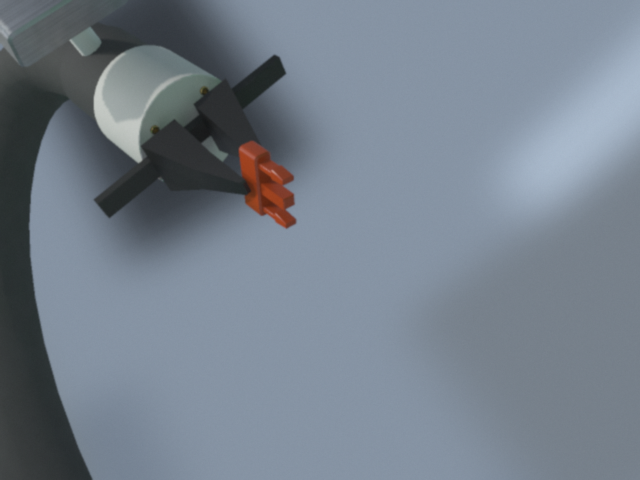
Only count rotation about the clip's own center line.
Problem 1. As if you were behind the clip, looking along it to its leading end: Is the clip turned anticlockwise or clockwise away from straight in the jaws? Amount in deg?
anticlockwise, 19°
